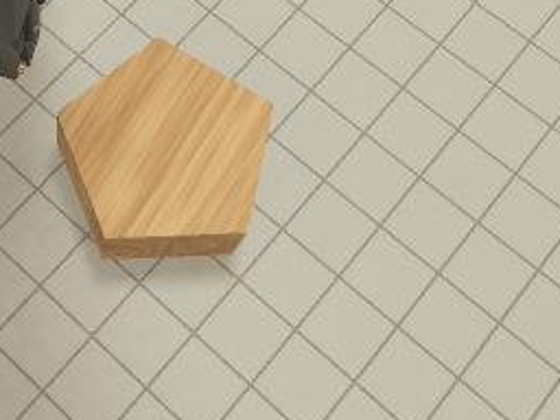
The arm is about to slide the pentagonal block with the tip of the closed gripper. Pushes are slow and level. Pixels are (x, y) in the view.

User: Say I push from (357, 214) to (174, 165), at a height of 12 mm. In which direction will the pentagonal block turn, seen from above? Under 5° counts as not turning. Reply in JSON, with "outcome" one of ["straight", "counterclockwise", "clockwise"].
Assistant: {"outcome": "straight"}

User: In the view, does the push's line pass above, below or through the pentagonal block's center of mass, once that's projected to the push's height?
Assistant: Through it

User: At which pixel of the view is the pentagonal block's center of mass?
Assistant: (163, 157)

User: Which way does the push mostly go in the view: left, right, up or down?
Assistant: left
